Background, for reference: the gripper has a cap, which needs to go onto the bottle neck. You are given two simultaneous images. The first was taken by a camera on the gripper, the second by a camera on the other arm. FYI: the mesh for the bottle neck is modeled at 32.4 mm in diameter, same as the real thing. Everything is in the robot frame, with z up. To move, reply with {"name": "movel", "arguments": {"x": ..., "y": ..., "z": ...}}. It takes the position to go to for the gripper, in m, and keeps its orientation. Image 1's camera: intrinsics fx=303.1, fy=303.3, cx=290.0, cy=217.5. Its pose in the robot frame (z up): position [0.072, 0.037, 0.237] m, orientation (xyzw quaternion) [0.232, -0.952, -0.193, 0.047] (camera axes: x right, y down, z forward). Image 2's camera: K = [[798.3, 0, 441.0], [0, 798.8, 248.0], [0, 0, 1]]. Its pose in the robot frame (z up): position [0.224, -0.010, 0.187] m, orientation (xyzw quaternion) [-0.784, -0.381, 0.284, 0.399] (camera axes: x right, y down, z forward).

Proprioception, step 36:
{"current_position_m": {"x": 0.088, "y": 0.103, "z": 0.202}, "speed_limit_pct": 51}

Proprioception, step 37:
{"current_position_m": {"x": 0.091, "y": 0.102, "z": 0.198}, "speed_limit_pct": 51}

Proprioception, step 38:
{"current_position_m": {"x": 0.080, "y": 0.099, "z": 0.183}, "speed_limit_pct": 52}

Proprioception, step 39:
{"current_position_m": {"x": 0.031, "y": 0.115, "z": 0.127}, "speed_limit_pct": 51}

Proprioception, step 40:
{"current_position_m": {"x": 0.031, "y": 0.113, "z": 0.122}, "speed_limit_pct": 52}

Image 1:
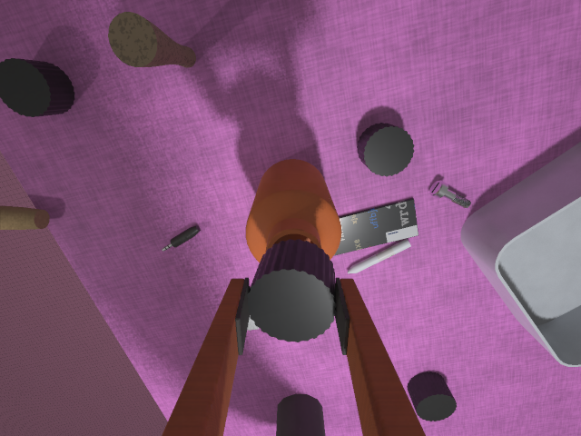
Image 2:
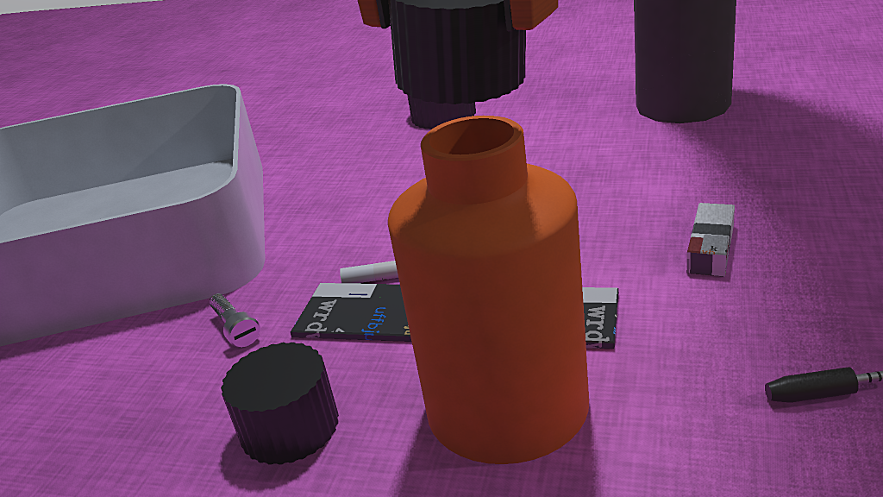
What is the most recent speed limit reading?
52%

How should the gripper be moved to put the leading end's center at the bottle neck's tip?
{"name": "movel", "arguments": {"x": 0.032, "y": 0.114, "z": 0.103}}
